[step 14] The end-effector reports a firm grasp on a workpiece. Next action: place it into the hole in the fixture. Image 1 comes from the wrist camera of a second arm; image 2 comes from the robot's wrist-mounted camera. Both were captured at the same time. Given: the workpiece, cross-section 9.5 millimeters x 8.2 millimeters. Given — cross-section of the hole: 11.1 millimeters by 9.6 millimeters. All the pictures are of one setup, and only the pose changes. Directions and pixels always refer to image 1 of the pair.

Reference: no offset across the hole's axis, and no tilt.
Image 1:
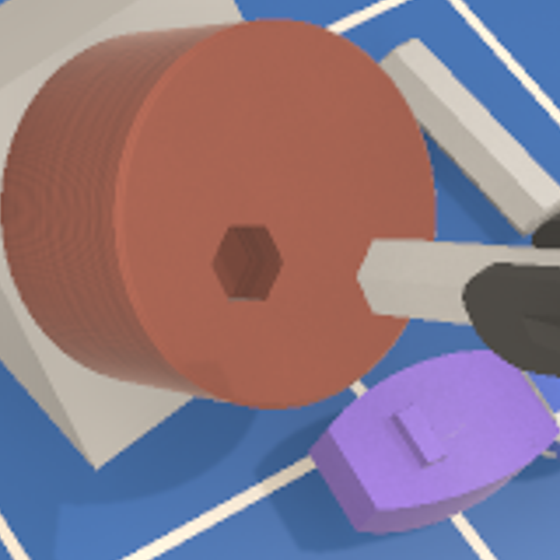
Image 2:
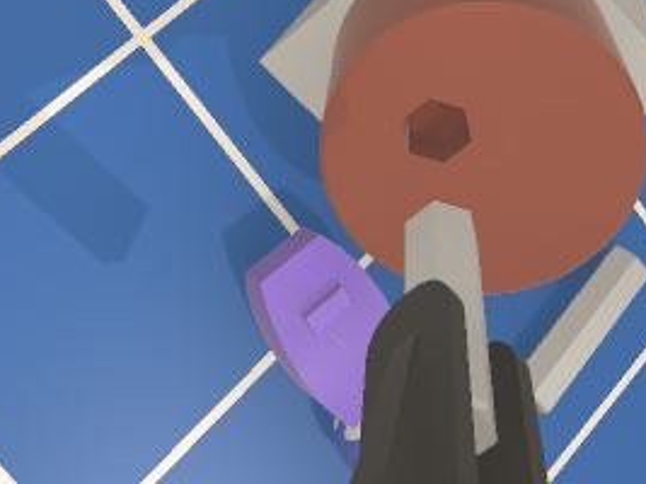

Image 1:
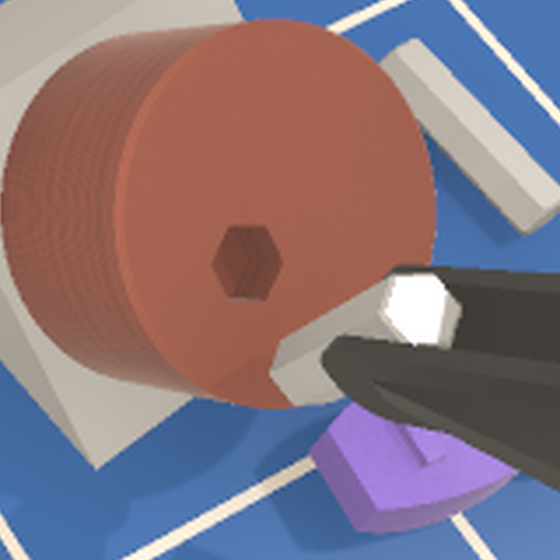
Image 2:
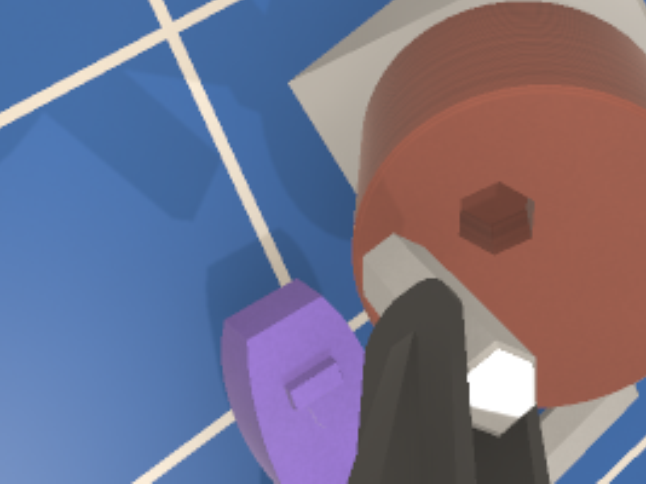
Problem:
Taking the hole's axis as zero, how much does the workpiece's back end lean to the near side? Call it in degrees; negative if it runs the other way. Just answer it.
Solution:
19
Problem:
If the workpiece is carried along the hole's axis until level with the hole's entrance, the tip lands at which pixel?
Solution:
[275, 367]

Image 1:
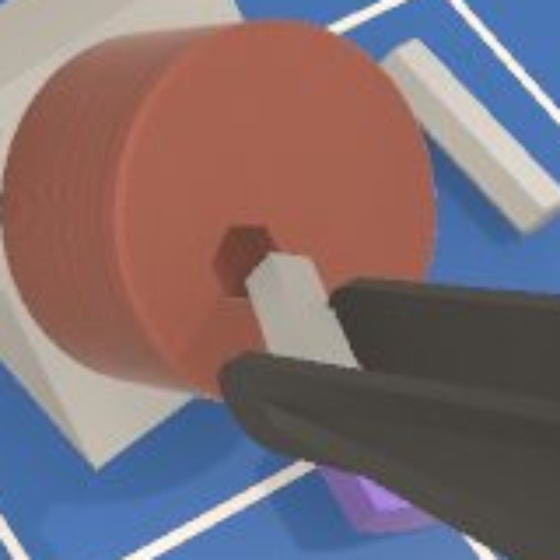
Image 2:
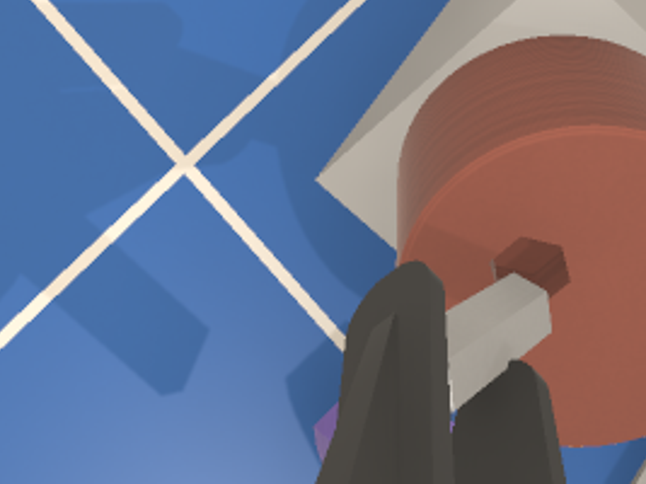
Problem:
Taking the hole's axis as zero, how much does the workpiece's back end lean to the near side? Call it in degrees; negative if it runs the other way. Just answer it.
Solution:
28
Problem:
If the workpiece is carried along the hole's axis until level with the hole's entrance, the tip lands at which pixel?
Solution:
[257, 281]
